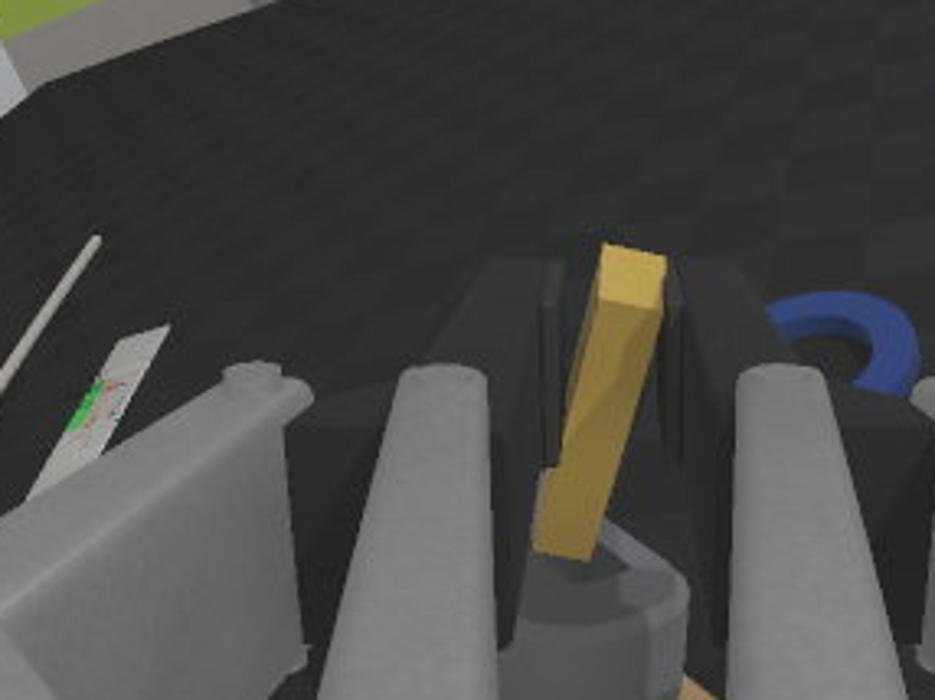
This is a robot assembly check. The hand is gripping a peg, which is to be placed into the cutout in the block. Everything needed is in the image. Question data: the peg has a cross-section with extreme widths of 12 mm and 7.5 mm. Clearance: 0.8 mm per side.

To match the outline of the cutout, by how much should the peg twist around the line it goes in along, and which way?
Anticlockwise, 34°.

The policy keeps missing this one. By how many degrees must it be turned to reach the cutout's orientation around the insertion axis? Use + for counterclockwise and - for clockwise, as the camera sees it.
34°

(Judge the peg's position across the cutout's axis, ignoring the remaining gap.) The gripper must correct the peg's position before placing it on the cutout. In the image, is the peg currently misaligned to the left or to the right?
To the left

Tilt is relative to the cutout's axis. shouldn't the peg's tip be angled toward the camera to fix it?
yes

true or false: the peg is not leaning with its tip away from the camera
false

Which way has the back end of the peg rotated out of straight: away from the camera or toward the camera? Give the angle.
Toward the camera, 16°

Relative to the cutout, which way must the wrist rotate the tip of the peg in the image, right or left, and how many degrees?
Right, 10 degrees

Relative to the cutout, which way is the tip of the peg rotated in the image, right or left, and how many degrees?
Left, 10 degrees

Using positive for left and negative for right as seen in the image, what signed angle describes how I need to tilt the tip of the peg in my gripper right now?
-10°
